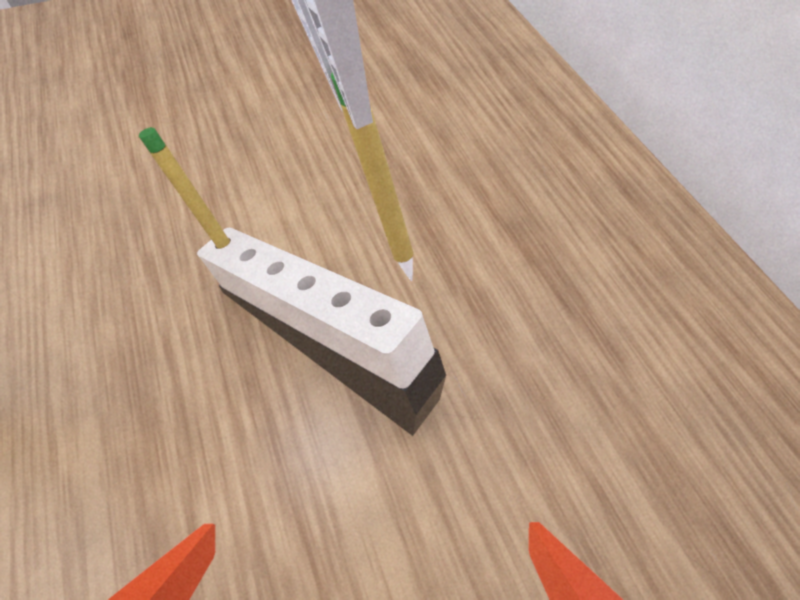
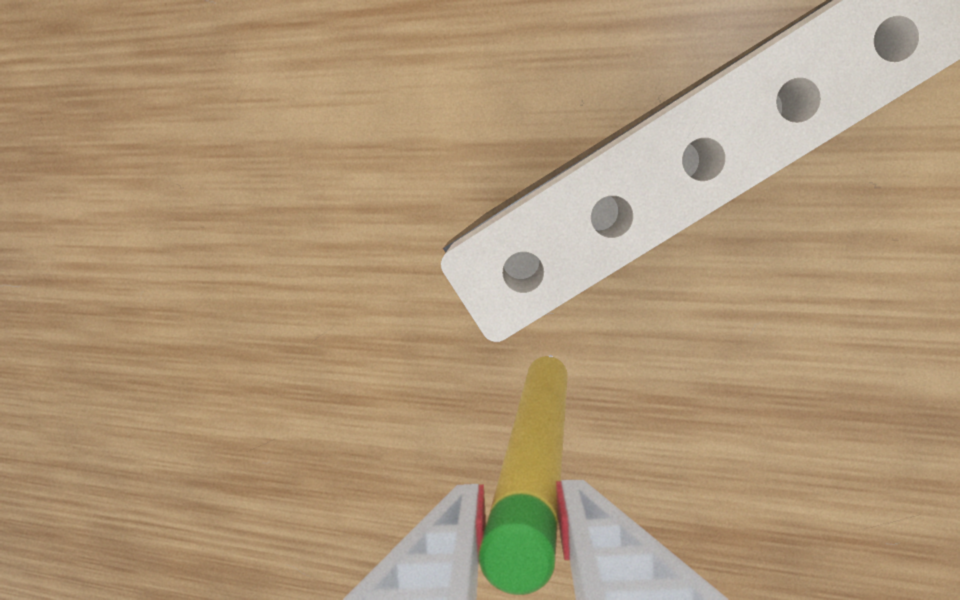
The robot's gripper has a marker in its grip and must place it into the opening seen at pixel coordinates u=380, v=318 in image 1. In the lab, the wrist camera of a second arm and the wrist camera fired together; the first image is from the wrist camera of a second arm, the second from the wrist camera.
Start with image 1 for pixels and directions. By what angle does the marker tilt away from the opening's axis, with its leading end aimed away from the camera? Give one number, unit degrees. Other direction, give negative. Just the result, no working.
6
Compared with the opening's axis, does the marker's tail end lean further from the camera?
no
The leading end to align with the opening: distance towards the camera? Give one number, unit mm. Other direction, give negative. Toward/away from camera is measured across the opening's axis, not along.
10.2
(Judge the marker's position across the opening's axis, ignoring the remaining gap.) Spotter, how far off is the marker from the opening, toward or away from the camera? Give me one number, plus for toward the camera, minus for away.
-10.2 mm
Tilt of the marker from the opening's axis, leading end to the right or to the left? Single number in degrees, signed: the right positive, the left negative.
0
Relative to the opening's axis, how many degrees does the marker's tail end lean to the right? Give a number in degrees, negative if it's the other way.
0
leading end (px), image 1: (411, 280)
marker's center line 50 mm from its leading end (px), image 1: (392, 219)
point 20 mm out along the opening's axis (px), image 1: (370, 295)
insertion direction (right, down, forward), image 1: [0.25, 0.65, 0.72]
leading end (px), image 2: (550, 356)
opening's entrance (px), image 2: (523, 272)
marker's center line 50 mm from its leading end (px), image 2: (542, 403)
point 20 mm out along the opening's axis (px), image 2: (524, 281)
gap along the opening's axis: 10.0 mm
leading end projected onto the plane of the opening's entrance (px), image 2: (548, 349)
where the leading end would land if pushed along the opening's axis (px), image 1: (415, 291)
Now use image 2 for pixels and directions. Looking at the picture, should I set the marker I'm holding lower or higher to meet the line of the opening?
higher
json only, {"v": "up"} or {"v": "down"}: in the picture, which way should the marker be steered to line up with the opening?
{"v": "up"}
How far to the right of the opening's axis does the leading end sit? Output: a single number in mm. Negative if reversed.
8.7
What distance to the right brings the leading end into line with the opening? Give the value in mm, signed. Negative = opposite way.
-8.7
